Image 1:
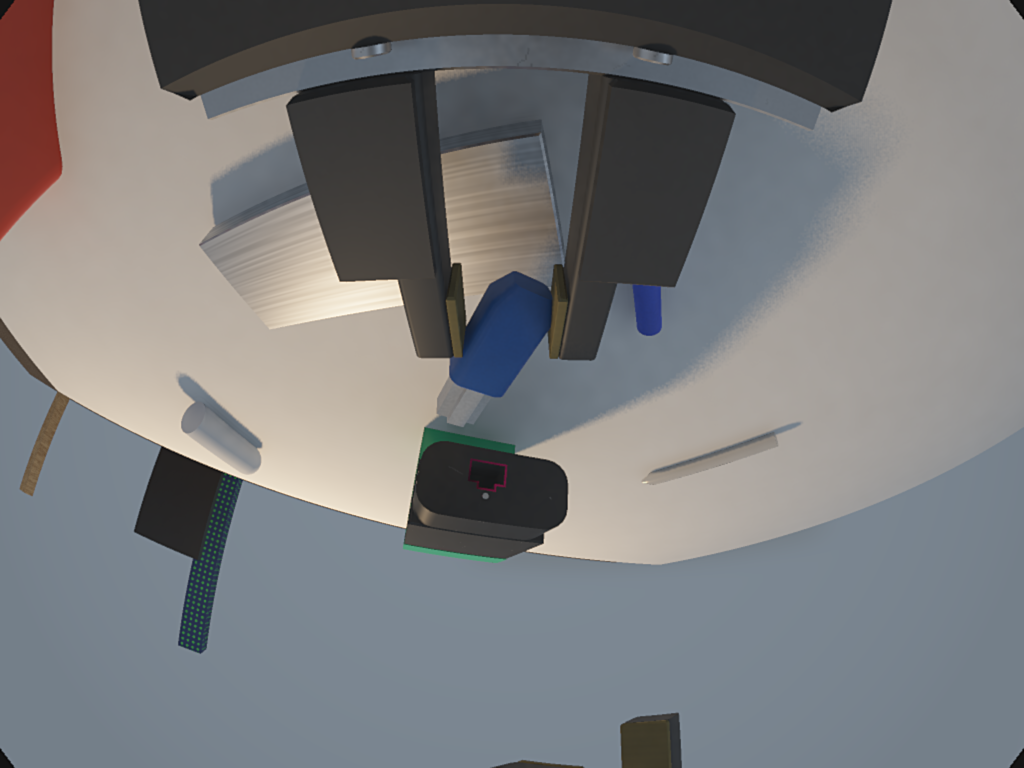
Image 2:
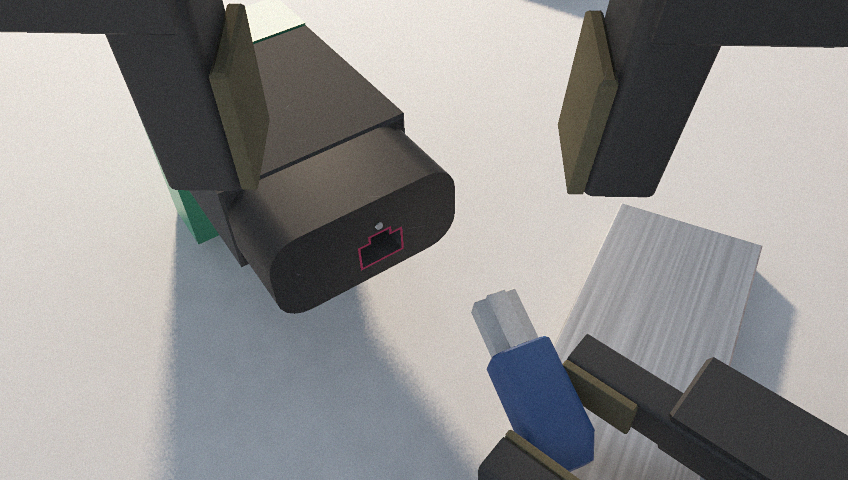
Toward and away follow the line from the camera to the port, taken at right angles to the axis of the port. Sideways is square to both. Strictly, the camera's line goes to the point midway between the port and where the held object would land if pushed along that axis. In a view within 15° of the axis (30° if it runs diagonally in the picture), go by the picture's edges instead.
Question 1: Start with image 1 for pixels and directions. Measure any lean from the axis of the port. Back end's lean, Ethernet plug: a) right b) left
a
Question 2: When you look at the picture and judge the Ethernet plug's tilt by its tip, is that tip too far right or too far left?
The tip is too far left.
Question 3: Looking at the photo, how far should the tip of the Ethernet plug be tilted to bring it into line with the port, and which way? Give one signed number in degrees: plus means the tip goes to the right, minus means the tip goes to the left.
6°
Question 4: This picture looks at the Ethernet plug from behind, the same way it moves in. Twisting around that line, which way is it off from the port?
Counterclockwise.
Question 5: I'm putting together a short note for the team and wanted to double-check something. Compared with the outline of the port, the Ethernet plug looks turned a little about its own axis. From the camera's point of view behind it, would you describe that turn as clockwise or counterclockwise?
Counterclockwise
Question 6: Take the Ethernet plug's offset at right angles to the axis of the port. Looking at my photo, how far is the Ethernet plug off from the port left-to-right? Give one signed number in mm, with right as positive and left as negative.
-18.5 mm
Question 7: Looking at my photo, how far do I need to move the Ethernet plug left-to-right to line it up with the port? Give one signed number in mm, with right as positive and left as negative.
+18.5 mm
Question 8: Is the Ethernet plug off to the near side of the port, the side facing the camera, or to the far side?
far
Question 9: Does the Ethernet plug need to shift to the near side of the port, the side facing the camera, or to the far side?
near
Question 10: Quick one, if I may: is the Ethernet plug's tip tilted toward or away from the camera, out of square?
Toward
